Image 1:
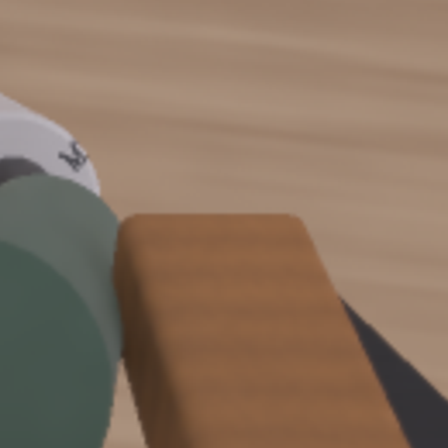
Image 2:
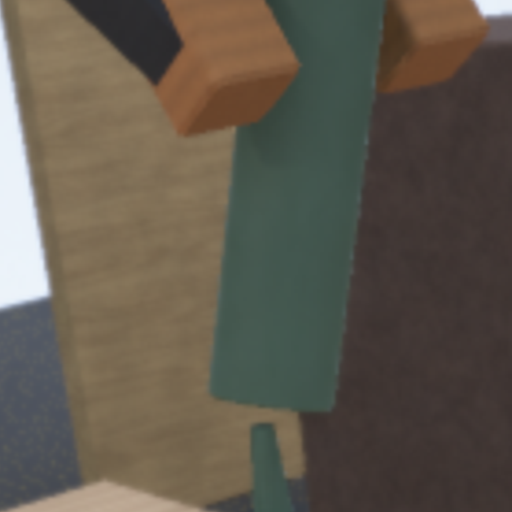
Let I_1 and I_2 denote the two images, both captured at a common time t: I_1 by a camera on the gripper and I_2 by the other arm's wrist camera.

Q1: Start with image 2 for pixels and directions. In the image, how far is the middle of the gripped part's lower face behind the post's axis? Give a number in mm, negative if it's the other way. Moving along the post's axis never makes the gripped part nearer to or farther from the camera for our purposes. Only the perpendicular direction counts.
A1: 2
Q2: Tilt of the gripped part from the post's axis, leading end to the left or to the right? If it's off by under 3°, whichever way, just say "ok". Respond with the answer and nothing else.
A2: left
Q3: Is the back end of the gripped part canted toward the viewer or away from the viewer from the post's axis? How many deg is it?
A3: away, 7°
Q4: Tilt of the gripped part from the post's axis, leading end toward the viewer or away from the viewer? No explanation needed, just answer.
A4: toward
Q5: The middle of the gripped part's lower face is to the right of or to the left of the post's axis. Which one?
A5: right
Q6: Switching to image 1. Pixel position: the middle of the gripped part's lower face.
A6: (47, 261)
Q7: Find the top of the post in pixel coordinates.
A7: (67, 249)
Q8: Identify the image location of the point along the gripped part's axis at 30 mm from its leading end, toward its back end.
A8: (7, 326)
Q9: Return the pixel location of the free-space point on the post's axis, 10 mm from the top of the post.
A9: (97, 277)
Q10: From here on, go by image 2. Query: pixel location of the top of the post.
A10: (261, 425)
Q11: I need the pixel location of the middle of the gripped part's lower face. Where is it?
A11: (270, 402)
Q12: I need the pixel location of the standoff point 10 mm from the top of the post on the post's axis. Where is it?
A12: (248, 322)
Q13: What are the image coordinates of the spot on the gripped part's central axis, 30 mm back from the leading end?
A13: (308, 75)
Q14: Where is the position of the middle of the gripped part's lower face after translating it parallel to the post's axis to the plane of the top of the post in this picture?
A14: (272, 420)
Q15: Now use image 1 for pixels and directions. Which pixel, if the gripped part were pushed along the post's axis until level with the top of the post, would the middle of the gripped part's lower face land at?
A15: (42, 256)
